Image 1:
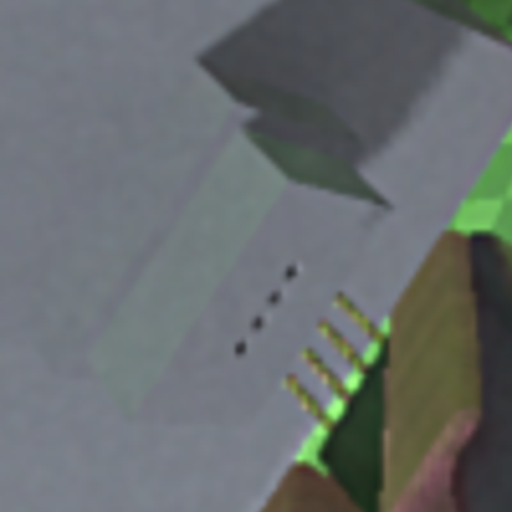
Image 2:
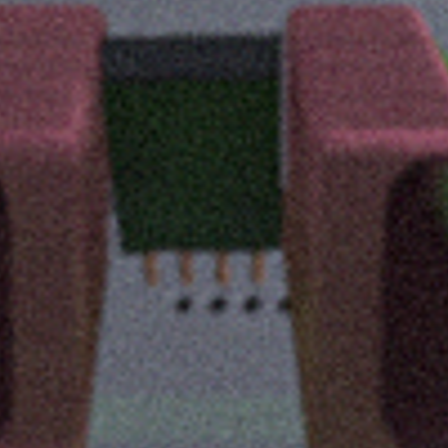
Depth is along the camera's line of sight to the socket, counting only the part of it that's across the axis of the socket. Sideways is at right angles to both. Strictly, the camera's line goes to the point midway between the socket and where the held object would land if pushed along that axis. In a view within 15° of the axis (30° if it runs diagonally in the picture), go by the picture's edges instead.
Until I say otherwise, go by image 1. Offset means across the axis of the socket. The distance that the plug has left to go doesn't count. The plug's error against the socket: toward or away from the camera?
Toward
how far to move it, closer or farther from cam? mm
farther, 2.4 mm
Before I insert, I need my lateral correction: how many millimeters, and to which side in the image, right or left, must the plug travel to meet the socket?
1.3 mm, left
